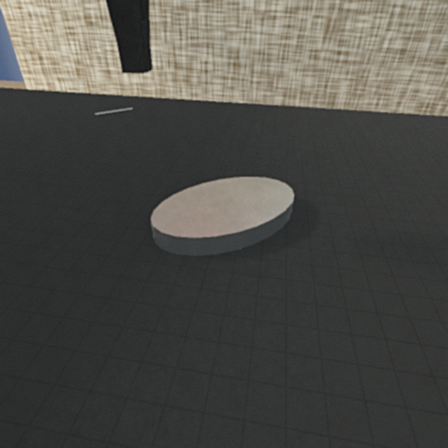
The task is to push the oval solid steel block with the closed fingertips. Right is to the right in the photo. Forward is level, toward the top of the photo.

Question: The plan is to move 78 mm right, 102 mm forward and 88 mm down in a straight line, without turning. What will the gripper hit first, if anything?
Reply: Nothing
